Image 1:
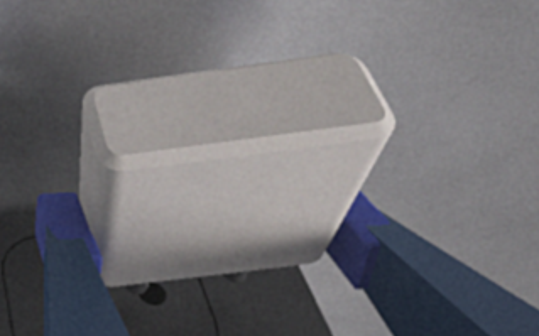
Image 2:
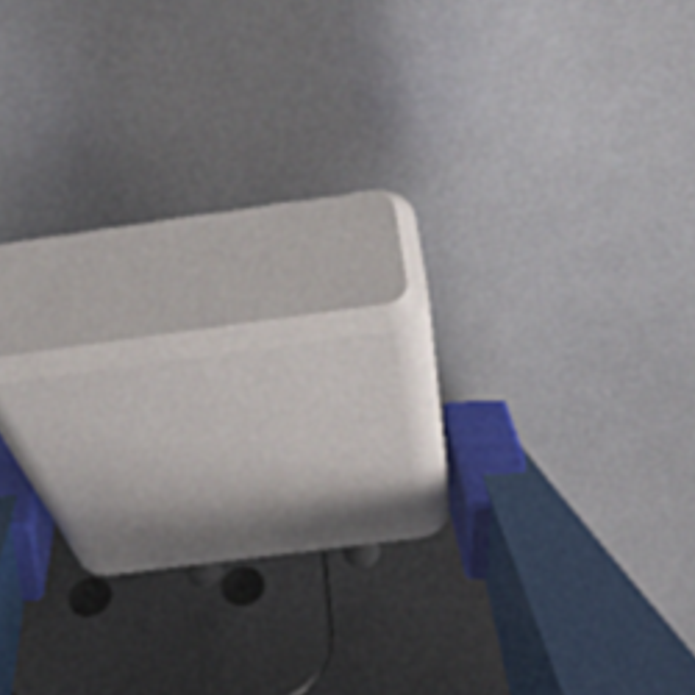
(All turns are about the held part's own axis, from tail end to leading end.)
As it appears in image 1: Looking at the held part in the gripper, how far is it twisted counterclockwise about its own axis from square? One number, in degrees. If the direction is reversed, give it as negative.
0.8
